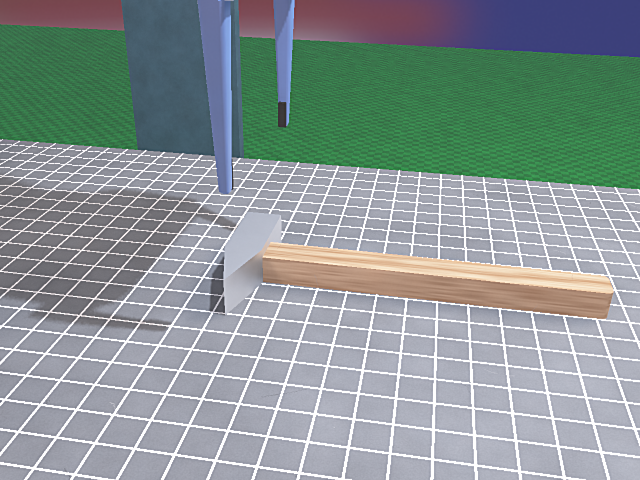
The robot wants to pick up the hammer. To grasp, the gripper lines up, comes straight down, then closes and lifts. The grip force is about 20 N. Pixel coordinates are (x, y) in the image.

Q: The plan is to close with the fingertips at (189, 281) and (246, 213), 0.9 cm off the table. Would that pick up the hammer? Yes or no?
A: No
